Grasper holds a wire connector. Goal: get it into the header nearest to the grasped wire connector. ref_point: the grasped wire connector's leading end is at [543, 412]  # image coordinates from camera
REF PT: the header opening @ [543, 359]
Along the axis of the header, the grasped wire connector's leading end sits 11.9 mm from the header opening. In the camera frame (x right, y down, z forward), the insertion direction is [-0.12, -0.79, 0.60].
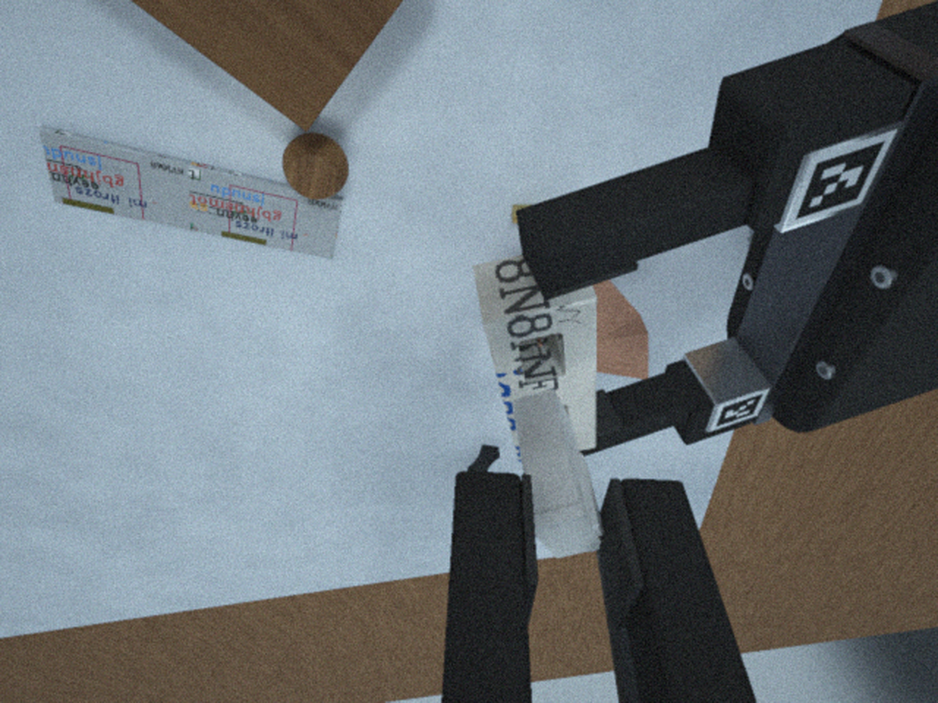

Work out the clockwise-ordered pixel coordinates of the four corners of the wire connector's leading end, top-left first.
[510, 399], [553, 386], [573, 424], [534, 435]
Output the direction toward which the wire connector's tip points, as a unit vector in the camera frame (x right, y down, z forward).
[-0.08, -0.77, 0.64]
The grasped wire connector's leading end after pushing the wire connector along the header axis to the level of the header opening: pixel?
[531, 364]
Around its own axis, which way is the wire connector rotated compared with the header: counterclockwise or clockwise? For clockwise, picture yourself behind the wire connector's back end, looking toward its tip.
Counterclockwise
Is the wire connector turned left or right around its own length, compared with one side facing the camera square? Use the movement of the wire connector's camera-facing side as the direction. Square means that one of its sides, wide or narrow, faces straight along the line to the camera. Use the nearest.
Left
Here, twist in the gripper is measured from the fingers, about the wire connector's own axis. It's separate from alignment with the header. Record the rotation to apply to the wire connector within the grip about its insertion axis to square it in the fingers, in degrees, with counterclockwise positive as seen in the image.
-25°
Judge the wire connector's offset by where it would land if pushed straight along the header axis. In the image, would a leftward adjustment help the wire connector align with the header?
No
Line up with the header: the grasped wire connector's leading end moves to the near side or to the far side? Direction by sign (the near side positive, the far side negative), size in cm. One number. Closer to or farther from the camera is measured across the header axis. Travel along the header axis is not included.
0.08
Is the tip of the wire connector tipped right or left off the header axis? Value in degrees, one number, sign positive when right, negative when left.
1
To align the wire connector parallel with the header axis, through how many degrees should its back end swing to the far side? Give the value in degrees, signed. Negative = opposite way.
3
